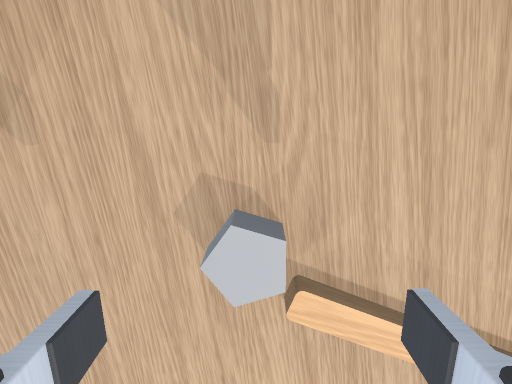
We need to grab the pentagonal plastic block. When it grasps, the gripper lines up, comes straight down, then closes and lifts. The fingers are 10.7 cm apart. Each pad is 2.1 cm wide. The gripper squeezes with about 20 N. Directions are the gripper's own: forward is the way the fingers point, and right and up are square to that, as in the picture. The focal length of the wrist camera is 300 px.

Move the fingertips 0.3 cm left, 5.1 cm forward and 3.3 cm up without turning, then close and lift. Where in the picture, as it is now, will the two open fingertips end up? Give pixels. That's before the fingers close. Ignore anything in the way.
(140, 191) and (356, 189)

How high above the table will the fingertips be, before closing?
2.3 cm

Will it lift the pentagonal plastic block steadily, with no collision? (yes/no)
no

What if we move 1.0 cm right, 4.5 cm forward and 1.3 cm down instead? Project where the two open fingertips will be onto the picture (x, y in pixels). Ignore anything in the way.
(169, 282) and (379, 281)

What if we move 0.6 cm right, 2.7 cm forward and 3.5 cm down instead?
(155, 343) and (381, 342)

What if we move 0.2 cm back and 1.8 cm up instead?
(94, 273) and (411, 271)

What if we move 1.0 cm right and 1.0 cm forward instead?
(141, 299) and (417, 298)

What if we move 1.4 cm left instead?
(65, 315) and (364, 315)

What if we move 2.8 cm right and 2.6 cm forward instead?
(196, 277) and (440, 276)

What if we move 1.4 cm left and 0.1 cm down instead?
(64, 319) and (362, 318)

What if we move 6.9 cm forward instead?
(162, 239) and (347, 238)
